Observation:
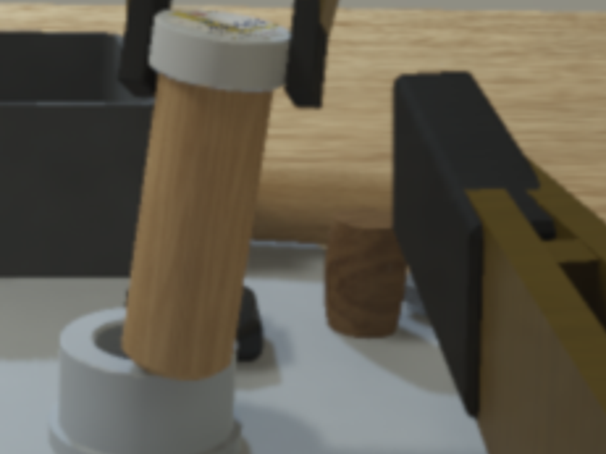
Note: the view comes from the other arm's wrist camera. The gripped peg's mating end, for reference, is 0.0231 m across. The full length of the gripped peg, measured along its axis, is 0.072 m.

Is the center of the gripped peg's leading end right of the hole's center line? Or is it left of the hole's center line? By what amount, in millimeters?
Right, 5.8 mm

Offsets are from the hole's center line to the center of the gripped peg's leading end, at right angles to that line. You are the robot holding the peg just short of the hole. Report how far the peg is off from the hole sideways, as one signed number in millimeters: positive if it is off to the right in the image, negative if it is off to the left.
+5.8 mm

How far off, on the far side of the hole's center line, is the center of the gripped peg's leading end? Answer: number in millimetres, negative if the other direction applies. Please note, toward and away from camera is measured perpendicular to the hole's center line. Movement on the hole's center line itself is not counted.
-13.2

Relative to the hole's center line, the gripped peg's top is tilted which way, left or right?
Right

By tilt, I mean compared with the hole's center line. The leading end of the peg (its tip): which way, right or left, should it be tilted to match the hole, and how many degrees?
Right, 5.5°

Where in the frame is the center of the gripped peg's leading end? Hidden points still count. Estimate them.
[175, 359]

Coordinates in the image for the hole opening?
[148, 338]

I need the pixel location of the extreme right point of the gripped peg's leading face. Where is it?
[220, 365]

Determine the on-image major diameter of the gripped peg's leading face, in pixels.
91 px

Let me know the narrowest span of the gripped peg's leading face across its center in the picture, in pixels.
39 px

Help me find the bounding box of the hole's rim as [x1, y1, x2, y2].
[95, 319, 202, 360]

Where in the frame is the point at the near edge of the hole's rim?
[147, 360]

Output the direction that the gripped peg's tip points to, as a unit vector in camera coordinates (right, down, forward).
[-0.13, 0.97, 0.19]

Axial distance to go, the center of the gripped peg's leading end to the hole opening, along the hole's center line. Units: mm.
1.1 mm

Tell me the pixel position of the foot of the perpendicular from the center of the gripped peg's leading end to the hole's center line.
[148, 333]

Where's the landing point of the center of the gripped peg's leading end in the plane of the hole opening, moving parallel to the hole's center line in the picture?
[175, 364]
